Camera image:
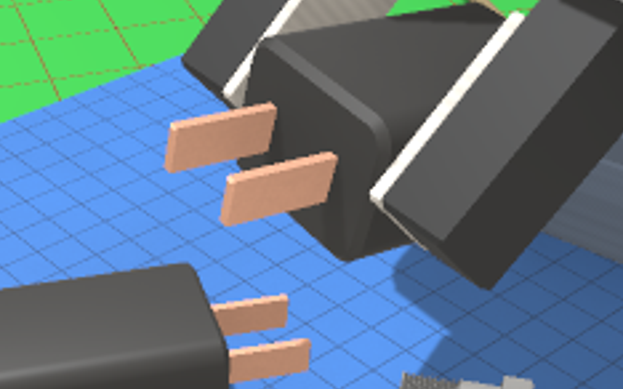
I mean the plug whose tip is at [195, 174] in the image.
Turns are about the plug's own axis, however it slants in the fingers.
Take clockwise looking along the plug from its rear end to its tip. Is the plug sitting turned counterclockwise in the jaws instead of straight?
Yes
